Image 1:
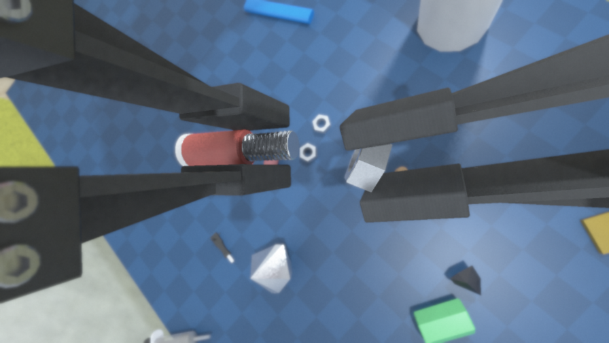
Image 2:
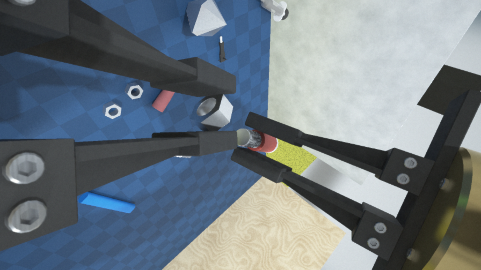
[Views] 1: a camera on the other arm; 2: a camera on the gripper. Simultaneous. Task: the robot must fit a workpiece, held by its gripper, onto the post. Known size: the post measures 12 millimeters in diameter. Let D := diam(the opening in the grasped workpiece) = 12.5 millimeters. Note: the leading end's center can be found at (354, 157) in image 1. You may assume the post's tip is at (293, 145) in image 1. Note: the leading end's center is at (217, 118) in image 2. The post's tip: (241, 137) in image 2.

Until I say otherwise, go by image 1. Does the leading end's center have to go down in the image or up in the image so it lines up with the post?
up

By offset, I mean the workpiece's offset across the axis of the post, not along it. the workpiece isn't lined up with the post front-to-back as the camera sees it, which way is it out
back, away from the camera

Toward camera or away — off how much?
7.1 mm away from the camera.

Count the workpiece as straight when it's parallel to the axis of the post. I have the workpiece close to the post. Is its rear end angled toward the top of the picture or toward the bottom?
Bottom

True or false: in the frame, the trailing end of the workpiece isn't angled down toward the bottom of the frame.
False

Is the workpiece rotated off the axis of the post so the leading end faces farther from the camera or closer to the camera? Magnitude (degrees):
21° closer
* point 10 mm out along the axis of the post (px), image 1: (317, 143)
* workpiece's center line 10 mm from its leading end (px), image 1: (378, 167)
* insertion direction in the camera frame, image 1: [-0.92, 0.02, 0.39]
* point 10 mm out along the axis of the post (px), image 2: (234, 135)
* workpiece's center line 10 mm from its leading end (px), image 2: (206, 106)
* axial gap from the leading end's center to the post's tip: 22.6 mm
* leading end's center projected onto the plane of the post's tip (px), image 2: (235, 124)
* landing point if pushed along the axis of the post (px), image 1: (301, 159)

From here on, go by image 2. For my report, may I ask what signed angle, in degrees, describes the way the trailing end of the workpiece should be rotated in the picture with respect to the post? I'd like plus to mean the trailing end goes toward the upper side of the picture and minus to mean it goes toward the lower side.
-26°

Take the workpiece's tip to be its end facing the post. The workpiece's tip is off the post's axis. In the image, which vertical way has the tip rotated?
Down

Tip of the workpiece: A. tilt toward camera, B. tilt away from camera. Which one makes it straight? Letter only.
B

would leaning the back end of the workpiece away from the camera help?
no
